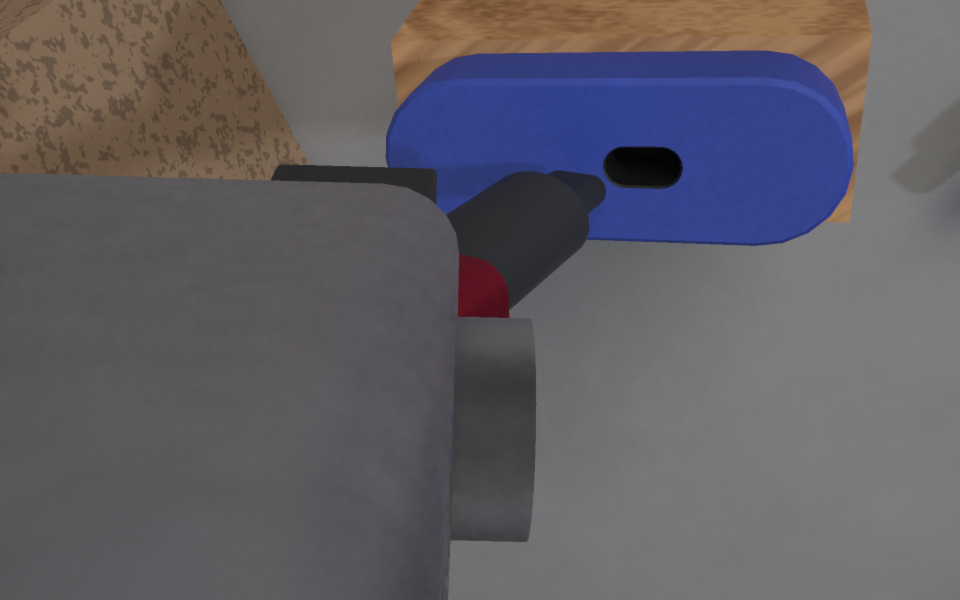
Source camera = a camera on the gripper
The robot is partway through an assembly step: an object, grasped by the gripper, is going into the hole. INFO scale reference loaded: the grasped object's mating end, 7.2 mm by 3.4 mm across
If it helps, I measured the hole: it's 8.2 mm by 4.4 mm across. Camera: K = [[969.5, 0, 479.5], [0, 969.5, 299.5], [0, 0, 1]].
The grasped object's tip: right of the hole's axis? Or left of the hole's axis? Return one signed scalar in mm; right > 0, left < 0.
-6.1
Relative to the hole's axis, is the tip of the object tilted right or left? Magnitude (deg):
15.9 degrees right
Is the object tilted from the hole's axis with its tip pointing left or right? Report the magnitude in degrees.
15.9 degrees right
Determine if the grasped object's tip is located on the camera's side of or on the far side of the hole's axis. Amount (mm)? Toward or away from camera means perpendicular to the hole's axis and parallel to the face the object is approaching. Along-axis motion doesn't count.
2.7 mm to the far side
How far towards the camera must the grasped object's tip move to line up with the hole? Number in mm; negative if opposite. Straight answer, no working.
2.7
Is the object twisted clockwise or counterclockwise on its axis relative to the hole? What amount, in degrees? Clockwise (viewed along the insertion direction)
1.2 degrees clockwise
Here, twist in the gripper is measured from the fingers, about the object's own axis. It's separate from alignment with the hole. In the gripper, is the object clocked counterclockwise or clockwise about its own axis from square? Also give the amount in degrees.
5.6 degrees counterclockwise
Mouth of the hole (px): (642, 167)
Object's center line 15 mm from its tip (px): (510, 236)
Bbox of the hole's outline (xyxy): [605, 148, 680, 186]
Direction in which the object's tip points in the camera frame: [0.50, -0.41, 0.77]
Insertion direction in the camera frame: [0.24, -0.48, 0.84]
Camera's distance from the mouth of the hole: 10.9 cm
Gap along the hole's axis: 4.2 mm
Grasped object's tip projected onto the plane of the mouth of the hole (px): (582, 172)
